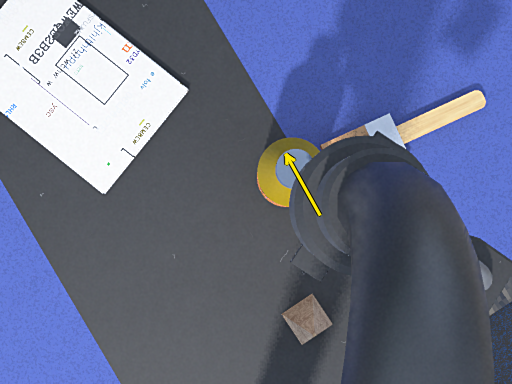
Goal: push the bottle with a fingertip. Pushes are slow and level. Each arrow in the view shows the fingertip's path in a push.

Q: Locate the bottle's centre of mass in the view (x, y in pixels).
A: [289, 174]

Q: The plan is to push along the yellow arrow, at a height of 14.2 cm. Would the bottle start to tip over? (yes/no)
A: yes
